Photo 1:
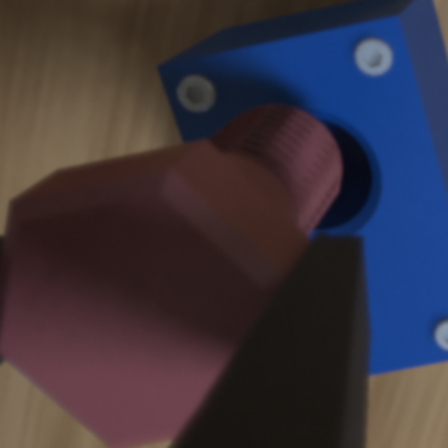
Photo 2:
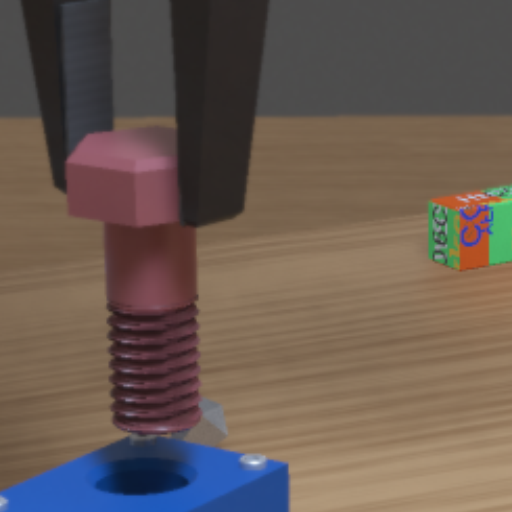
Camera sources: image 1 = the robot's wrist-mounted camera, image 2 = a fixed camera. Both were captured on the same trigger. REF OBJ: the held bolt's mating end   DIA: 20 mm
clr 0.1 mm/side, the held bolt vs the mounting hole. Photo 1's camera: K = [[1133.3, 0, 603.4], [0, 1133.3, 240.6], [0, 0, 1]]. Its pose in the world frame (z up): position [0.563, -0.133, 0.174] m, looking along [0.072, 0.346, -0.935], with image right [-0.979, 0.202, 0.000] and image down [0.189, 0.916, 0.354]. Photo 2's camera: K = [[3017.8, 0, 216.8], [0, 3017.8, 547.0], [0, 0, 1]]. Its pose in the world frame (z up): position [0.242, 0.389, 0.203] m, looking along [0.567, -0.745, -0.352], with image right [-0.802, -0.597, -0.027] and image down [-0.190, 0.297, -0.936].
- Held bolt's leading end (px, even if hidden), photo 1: (281, 162)
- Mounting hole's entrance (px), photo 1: (310, 178)
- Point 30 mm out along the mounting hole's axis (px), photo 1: (260, 241)
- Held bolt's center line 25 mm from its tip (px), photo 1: (233, 214)
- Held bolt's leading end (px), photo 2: (156, 421)
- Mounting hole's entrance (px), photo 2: (141, 476)
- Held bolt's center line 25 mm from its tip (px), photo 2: (152, 308)
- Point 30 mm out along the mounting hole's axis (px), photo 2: (136, 341)
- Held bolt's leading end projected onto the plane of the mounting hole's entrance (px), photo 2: (158, 467)
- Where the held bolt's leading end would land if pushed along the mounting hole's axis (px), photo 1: (298, 144)
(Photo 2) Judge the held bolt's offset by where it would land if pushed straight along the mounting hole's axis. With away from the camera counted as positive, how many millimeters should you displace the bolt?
-5 mm
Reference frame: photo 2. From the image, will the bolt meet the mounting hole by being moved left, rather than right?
Yes
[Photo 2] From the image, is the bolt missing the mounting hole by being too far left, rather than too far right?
No
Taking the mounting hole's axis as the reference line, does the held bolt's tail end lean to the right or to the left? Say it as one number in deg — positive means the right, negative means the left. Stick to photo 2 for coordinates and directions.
0
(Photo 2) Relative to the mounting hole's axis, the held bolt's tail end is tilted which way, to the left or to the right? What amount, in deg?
0°
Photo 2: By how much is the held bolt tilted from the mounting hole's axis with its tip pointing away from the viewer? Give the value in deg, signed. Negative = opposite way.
0
